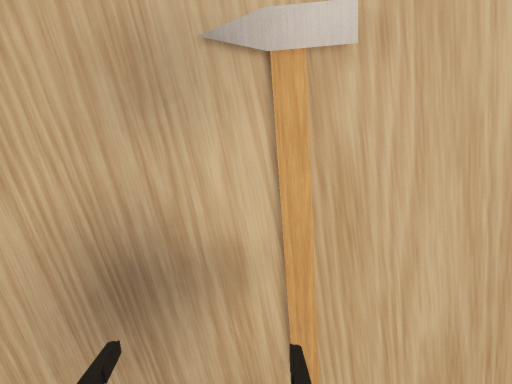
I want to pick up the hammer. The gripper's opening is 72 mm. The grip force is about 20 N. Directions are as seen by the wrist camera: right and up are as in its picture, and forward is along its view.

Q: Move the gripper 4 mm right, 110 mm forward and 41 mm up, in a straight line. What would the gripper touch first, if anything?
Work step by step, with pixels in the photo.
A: Path of the gripper's tip: [204, 347] to [230, 227]
Height above the table: 109 mm to -9 mm
After 94 mm, a finger hits the hammer at [283, 248].
Answer: The hammer

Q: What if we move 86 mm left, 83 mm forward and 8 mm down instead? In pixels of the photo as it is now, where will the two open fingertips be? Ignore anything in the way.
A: [29, 309] and [141, 310]

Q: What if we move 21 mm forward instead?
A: [135, 329] and [285, 332]

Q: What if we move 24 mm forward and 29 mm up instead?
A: [137, 268] and [285, 270]
